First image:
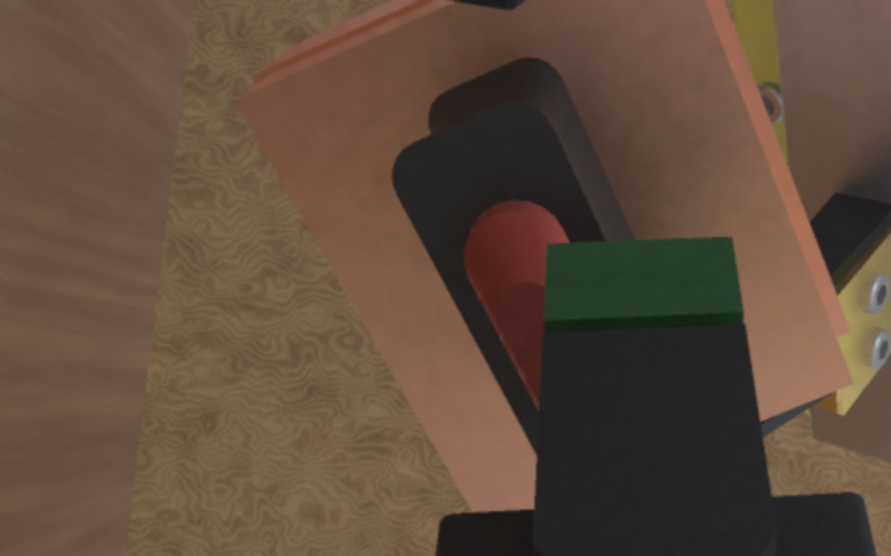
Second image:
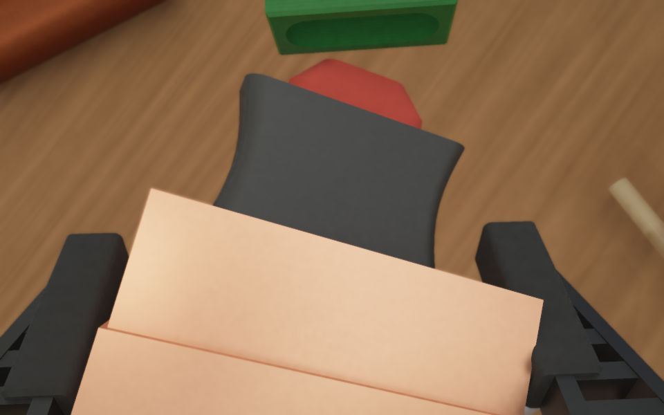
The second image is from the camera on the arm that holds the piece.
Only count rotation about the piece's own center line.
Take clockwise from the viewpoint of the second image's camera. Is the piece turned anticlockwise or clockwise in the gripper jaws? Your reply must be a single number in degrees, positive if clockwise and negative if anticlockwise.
14
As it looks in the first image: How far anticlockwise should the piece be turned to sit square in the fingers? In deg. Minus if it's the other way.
-14
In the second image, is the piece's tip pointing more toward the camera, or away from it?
away
